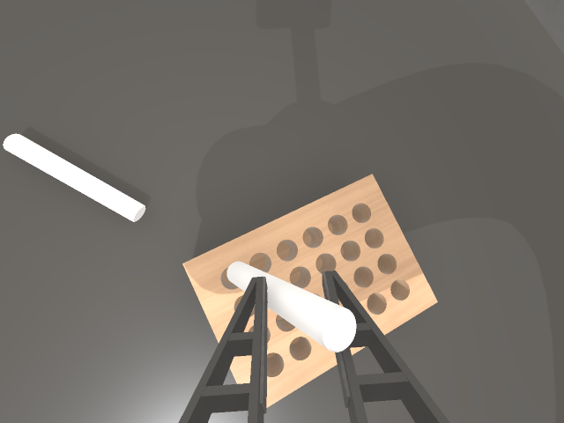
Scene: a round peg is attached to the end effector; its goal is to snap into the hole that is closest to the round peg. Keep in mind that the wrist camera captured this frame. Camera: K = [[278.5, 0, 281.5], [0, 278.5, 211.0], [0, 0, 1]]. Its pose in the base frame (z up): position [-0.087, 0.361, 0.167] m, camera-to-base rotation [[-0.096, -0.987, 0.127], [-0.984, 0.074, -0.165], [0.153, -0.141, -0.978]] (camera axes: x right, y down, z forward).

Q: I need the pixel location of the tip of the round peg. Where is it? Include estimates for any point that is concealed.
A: (237, 272)
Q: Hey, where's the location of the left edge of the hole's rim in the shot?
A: (220, 278)
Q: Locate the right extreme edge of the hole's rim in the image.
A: (243, 277)
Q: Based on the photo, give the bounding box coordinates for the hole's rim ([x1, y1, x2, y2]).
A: [220, 266, 243, 289]
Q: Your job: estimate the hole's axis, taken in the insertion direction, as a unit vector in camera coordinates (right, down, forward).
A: [-0.15, 0.14, 0.98]
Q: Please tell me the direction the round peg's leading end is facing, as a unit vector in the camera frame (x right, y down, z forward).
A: [-0.48, 0.00, 0.88]
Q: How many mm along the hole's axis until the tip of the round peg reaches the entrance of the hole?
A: Hard to tell from nearly end-on: roughly 0 to 12 mm. A side view would settle it.
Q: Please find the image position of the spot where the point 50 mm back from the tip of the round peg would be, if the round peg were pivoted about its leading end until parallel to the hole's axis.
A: (236, 284)
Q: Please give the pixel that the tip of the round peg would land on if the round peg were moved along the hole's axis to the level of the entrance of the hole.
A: (237, 271)
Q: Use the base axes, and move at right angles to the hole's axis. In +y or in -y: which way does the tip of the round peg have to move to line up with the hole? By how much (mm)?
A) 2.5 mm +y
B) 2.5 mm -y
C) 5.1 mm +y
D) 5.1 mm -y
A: A
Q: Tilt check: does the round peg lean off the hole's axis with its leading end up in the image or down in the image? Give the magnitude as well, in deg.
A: Up, 7 deg
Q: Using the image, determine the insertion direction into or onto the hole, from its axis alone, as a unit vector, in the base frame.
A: [0.00, 0.00, -1.00]
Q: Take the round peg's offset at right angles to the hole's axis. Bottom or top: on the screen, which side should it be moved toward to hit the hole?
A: bottom
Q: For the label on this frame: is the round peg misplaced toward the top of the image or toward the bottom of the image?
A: Top
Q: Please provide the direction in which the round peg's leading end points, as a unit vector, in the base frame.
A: [0.15, 0.32, -0.93]
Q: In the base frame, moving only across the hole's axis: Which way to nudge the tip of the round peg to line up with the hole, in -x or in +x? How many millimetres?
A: -x, 2.6 mm
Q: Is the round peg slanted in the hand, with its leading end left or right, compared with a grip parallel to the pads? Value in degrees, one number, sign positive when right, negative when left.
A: -30
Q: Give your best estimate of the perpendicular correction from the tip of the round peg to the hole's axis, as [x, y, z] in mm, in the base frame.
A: [-2.6, 2.5, 0.0]
